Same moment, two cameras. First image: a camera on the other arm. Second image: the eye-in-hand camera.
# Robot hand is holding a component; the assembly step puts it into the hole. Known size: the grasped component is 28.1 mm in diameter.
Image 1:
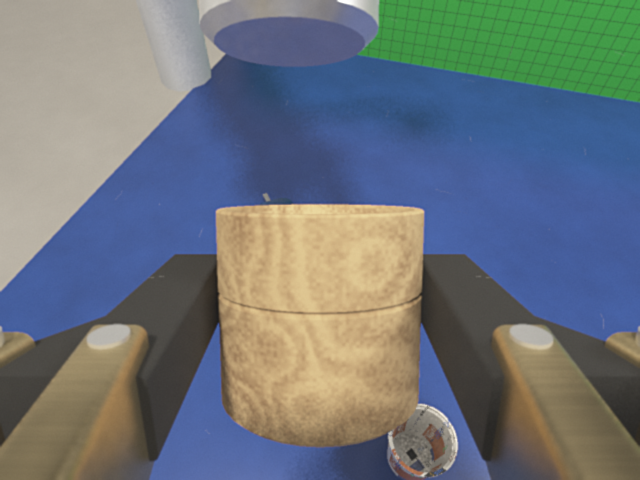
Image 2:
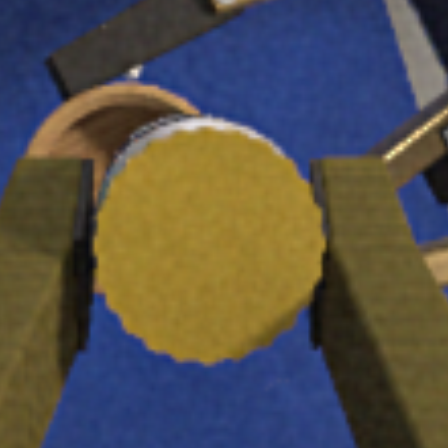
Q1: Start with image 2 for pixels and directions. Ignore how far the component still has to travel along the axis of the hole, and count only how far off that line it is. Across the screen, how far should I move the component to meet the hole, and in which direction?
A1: 10.1 mm to the left
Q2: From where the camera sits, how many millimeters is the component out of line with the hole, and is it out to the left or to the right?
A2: 10.1 mm, to the right
